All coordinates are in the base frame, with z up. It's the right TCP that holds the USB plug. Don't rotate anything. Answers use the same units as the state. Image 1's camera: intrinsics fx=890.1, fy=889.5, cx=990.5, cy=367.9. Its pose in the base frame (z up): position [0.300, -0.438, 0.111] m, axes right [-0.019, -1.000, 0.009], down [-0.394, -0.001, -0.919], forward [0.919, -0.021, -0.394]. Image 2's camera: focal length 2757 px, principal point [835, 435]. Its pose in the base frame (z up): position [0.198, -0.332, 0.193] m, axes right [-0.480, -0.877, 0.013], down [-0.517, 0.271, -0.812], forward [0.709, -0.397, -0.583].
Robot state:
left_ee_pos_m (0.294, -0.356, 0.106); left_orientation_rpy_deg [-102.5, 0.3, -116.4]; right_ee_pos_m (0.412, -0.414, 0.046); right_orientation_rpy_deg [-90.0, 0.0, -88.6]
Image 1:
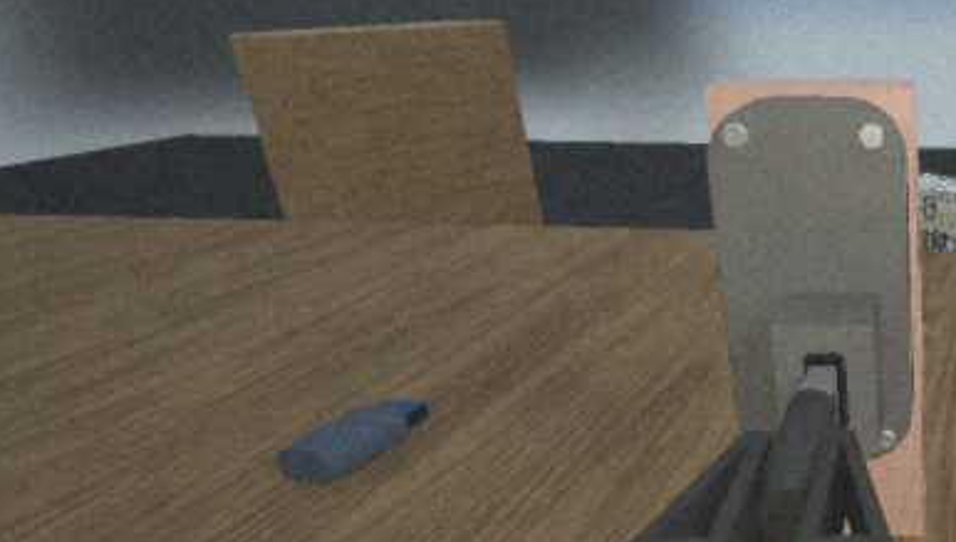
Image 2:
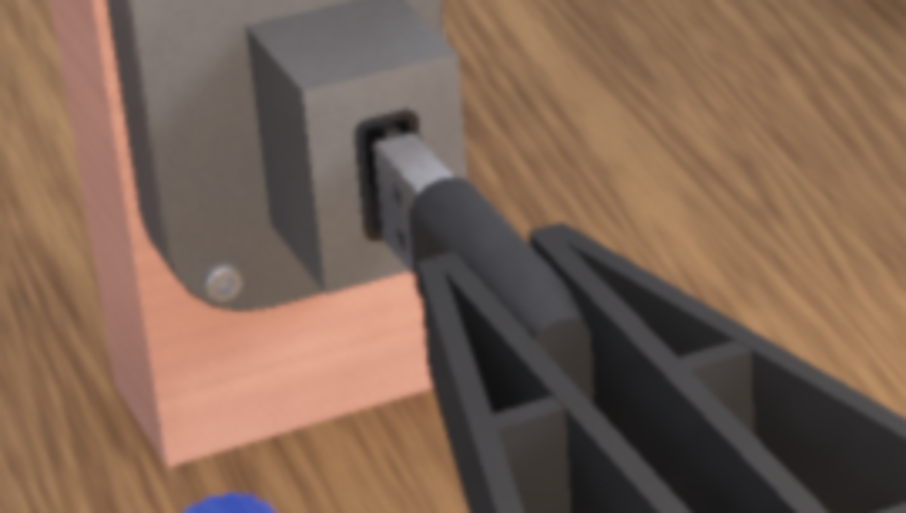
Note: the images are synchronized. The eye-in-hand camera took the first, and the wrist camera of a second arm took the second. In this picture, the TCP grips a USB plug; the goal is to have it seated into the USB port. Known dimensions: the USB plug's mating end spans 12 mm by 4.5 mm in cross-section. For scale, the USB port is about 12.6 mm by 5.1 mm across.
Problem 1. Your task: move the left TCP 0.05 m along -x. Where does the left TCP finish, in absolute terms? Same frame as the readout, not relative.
(0.244, -0.356, 0.106)
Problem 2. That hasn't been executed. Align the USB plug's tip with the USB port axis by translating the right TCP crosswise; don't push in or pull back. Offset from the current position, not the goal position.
(0.000, 0.000, 0.000)
